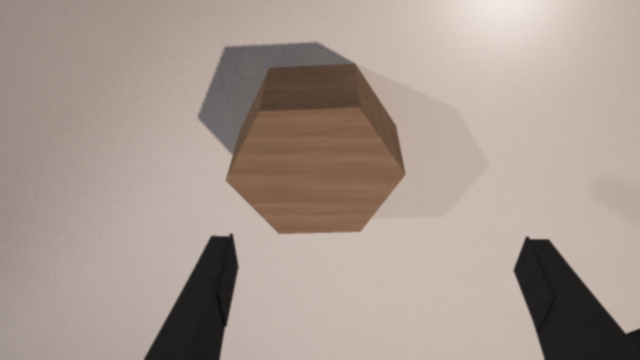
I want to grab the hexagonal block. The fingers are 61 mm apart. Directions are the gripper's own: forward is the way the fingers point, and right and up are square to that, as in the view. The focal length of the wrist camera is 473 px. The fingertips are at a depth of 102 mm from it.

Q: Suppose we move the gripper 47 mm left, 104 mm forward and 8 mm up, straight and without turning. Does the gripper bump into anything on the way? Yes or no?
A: No

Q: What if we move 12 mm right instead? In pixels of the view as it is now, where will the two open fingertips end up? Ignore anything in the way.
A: (290, 251) and (574, 254)

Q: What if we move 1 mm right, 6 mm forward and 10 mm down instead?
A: (248, 259) and (503, 262)

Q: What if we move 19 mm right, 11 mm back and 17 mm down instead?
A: (321, 343) and (602, 347)
